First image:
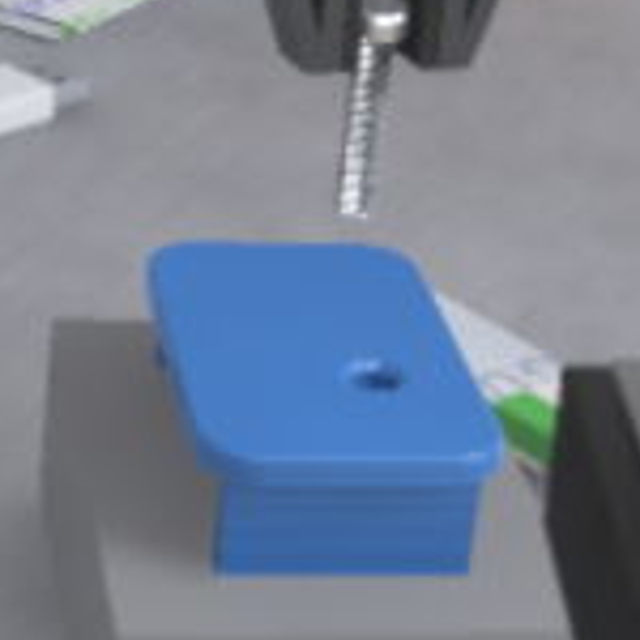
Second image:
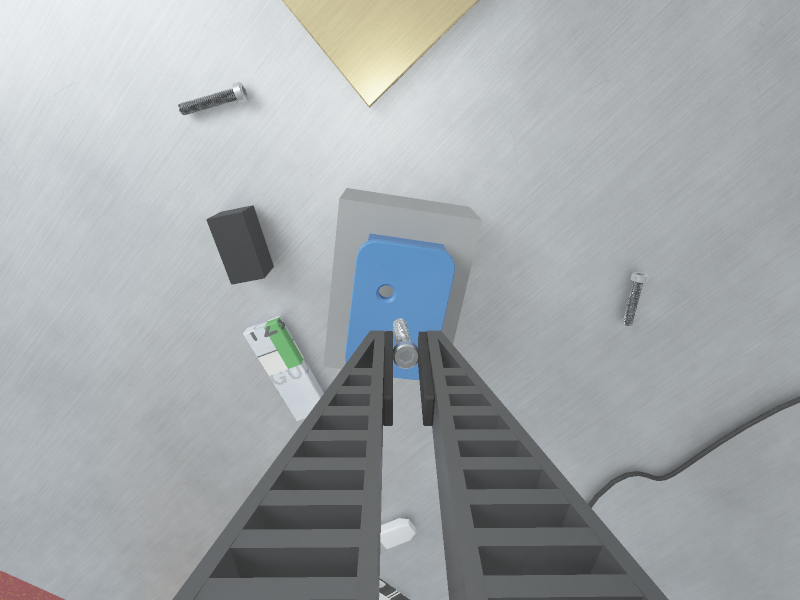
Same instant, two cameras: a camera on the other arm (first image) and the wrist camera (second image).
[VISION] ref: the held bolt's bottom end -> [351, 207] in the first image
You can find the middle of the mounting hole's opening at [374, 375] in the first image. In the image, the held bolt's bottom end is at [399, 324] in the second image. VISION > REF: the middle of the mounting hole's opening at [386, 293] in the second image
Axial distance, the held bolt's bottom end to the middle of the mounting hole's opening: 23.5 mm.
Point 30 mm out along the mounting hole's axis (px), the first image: [400, 166]
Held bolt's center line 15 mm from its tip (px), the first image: [365, 106]
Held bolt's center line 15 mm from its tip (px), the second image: [402, 339]
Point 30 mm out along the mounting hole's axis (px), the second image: [385, 327]
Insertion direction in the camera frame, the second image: [-0.02, -0.40, 0.92]
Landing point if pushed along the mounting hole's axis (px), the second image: [398, 298]
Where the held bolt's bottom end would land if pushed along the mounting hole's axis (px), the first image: [332, 369]
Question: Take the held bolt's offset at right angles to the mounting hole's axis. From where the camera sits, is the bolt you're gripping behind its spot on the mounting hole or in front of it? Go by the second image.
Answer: Behind
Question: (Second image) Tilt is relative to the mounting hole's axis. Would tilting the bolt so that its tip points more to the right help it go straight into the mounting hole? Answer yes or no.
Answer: yes
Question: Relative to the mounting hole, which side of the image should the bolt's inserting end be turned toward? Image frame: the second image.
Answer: Right
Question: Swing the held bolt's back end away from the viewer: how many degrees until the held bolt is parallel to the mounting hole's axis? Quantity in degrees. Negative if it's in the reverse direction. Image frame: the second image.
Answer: 8
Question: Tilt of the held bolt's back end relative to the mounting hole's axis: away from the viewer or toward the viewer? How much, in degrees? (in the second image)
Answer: 8° toward
